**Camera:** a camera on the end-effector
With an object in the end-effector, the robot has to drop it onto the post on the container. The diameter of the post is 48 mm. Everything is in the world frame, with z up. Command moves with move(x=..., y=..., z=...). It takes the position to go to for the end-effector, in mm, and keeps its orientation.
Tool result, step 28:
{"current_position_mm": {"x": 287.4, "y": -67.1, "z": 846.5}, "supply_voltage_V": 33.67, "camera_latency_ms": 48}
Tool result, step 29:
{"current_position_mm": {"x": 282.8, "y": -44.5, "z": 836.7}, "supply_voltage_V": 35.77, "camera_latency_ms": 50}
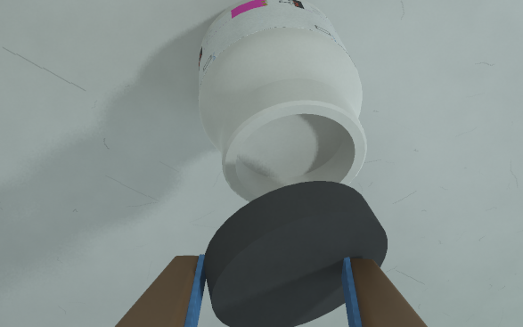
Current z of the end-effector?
836.7
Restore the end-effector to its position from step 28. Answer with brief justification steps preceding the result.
Now at {"x": 282.8, "y": -44.5, "z": 836.7}
Move by {"x": 4.6, "y": -22.6, "z": 9.8}
x: 282.8 + 4.6 = 287.4
y: -44.5 - 22.6 = -67.1
z: 836.7 + 9.8 = 846.5
Answer: move(x=287.4, y=-67.1, z=846.5)
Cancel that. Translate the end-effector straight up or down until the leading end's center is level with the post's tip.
move(x=282.8, y=-44.5, z=815.2)
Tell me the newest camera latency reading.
50 ms
